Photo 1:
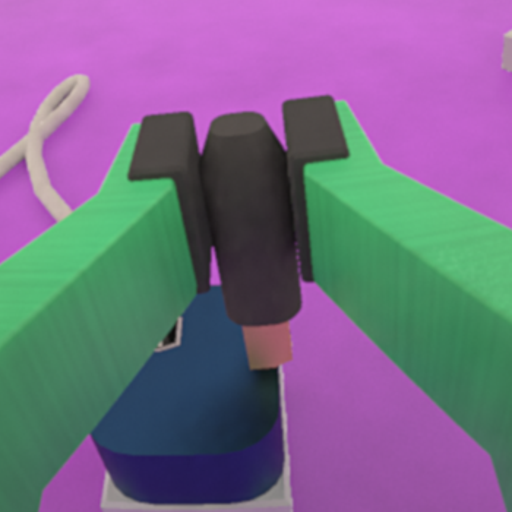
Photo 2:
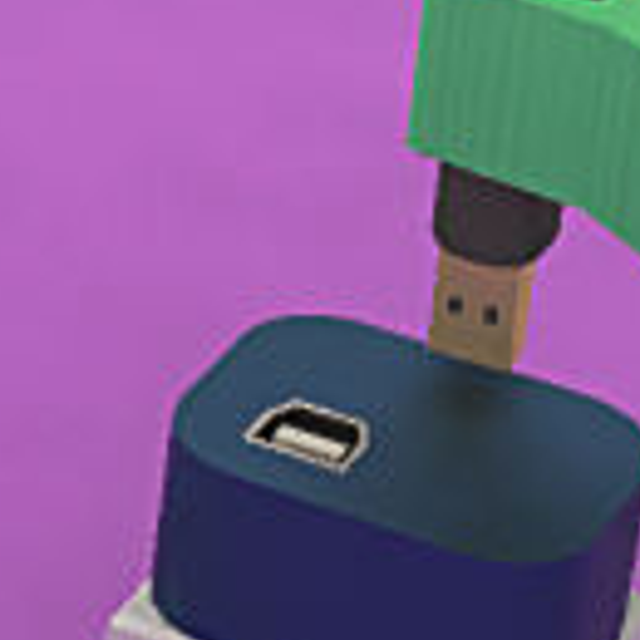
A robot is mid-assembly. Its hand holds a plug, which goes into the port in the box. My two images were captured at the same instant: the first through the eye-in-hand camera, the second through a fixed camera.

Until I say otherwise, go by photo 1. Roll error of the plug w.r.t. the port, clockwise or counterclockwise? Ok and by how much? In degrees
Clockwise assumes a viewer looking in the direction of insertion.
0.0 degrees
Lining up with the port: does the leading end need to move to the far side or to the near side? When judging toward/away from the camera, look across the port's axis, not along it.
Far side
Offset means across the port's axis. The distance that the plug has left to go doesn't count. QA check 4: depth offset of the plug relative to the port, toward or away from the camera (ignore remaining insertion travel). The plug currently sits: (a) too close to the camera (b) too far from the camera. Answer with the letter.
a
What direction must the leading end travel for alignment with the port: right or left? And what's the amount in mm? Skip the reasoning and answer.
Left, 20 mm
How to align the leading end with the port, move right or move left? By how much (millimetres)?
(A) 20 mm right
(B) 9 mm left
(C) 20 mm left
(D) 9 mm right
C
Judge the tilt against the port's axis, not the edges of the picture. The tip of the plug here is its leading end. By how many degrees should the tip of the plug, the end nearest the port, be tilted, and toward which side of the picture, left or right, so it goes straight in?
1.7° to the left
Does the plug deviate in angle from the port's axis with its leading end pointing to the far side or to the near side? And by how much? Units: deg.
Near side, 1.5 degrees
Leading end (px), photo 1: (271, 351)
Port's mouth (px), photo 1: (156, 331)
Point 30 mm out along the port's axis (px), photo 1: (126, 209)
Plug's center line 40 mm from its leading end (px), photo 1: (243, 164)
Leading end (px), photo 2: (480, 344)
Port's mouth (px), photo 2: (311, 433)
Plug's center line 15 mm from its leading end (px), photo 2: (498, 207)
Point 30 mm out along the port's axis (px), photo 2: (353, 147)
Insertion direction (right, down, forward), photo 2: [-0.05, 0.90, 0.42]
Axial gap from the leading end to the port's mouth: 2 mm
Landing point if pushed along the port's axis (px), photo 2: (477, 364)
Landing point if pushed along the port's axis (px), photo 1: (271, 358)
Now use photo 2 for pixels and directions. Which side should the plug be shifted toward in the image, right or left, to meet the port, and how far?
Left, 14 mm
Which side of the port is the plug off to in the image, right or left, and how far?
Right, 14 mm
